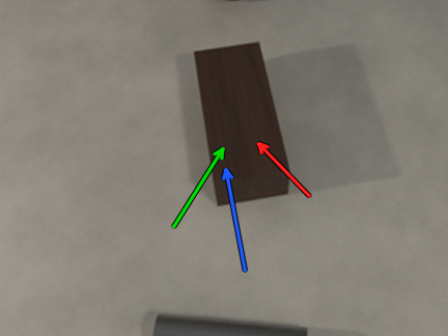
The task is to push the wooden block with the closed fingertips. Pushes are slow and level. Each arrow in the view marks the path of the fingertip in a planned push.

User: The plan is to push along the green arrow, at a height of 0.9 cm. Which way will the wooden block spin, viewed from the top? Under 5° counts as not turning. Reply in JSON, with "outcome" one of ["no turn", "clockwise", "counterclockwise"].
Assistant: {"outcome": "counterclockwise"}
